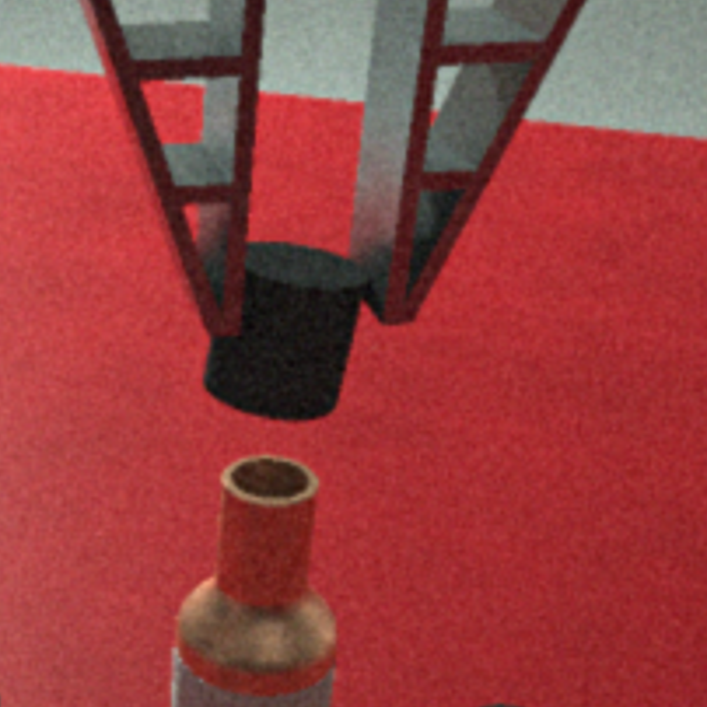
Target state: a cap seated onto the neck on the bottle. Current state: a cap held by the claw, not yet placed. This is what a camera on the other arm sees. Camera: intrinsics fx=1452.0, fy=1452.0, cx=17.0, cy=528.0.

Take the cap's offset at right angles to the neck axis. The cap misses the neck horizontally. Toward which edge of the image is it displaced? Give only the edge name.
left
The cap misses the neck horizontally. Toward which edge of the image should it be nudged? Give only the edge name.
right
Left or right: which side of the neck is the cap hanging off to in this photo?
left
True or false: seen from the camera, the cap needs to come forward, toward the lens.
False
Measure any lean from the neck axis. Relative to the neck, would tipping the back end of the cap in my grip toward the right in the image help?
No
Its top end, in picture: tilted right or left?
right
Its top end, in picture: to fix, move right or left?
left
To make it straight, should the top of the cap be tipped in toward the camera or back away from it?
It should be tipped 6 degrees in toward the camera.
